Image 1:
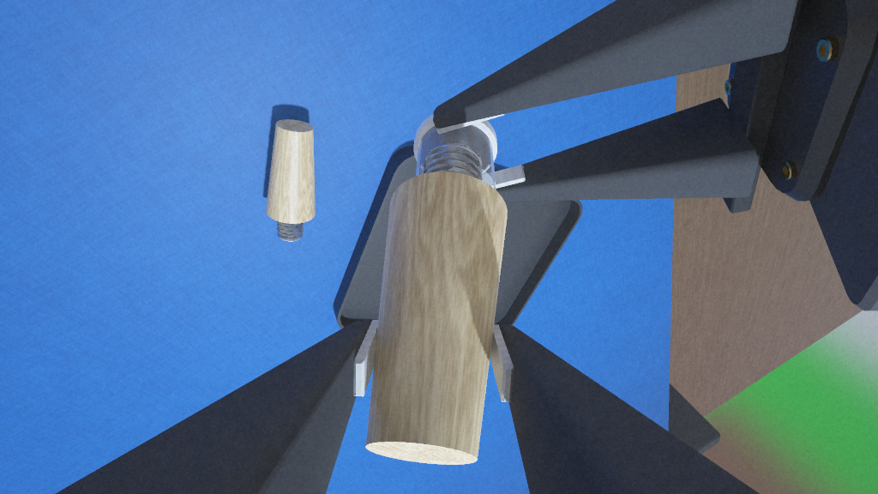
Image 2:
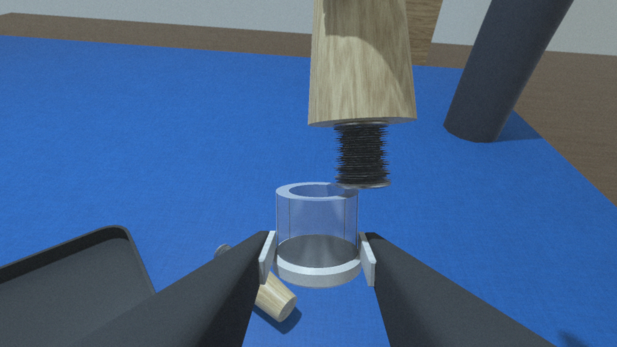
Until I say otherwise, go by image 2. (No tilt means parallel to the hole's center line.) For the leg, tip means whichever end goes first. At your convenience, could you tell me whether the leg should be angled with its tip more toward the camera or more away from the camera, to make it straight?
Away

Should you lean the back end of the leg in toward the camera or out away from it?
toward

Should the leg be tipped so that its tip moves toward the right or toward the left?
Its tip should move toward the left.

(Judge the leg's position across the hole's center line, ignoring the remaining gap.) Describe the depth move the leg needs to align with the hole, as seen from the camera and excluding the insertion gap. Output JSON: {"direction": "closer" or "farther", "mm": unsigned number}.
{"direction": "farther", "mm": 3.1}

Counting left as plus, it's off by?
-12.8 mm

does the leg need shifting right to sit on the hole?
no
